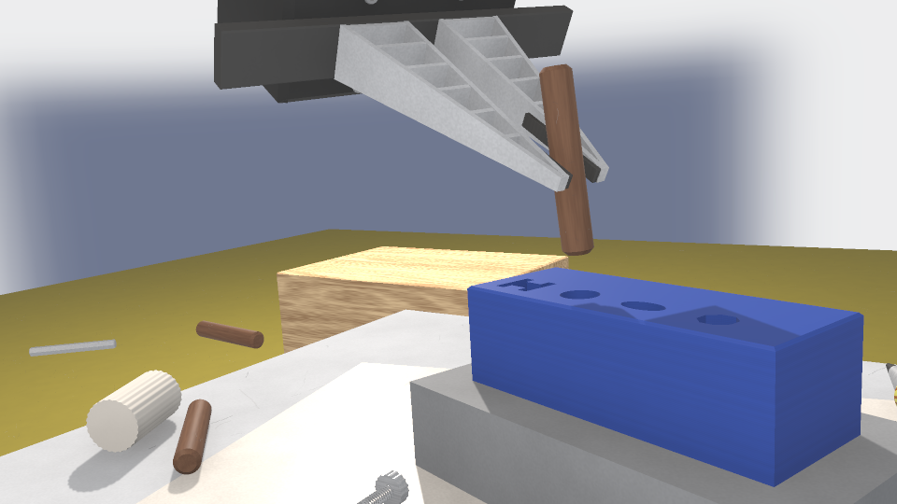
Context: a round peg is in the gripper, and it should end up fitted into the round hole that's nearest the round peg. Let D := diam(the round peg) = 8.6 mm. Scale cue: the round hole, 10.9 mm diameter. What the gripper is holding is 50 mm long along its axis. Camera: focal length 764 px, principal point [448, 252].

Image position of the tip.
[578, 253]
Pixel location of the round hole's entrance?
[579, 294]
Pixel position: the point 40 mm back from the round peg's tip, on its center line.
[559, 104]
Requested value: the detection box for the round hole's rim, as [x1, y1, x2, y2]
[559, 290, 600, 299]
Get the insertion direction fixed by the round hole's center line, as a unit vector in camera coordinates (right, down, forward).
[0.06, 0.99, 0.16]
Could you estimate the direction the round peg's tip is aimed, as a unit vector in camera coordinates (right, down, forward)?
[0.15, 0.98, 0.16]
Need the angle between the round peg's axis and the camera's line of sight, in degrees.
79.5°
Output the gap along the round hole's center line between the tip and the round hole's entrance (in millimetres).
11.2 mm
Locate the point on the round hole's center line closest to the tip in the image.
[578, 253]
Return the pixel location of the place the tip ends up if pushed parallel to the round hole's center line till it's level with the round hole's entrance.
[579, 293]
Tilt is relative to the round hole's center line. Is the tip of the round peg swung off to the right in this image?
Yes.
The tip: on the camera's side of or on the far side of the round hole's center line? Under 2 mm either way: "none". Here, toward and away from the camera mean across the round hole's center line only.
none
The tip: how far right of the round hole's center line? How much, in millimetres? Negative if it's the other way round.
0.0
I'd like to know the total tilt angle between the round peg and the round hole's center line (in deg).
5.3°
